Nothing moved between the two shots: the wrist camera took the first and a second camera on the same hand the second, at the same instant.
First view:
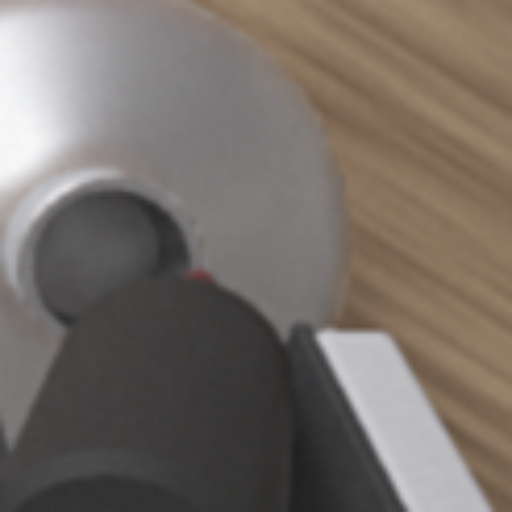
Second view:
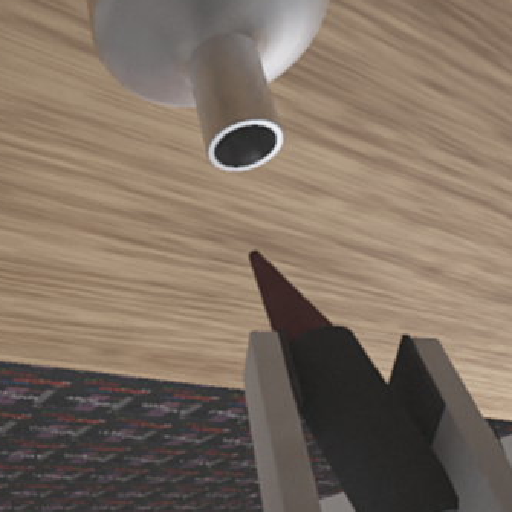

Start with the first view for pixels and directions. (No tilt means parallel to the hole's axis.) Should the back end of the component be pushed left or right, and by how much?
Right, 11°

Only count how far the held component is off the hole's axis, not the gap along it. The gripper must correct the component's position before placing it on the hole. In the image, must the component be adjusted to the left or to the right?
To the left

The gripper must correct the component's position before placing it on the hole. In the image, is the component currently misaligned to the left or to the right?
To the right

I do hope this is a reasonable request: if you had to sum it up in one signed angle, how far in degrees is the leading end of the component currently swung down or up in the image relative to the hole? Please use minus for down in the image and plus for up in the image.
+11°
